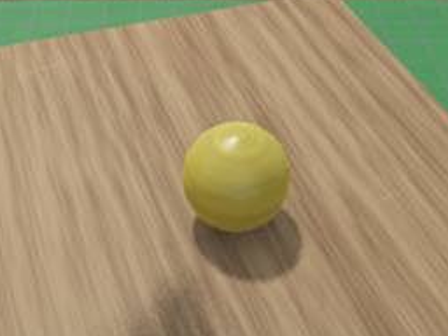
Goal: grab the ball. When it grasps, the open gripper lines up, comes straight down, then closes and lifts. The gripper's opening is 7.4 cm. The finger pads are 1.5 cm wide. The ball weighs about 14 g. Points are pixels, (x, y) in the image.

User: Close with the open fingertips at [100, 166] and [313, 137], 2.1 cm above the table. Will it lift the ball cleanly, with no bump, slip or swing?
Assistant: Yes.
